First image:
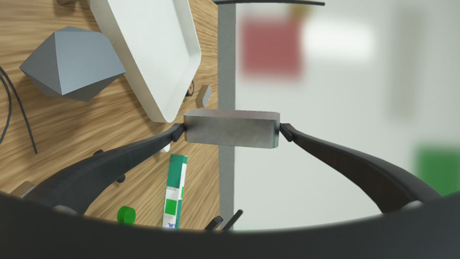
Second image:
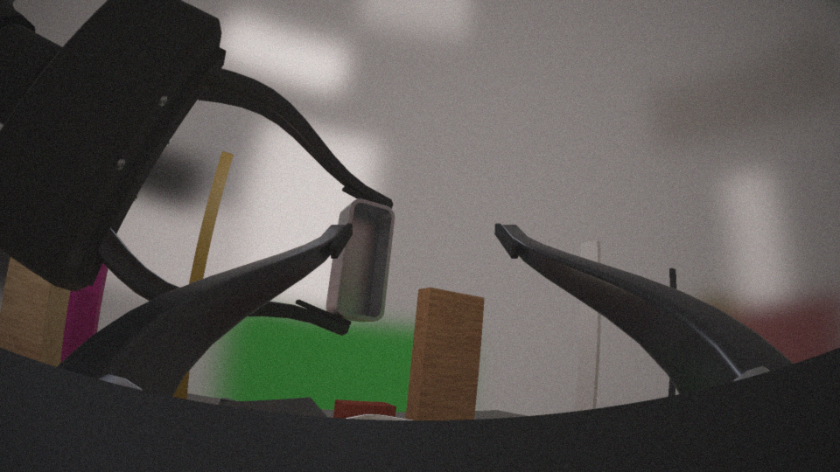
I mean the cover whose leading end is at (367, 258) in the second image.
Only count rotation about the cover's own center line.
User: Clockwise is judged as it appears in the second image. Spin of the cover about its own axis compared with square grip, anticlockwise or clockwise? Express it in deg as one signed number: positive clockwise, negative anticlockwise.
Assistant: -13.1
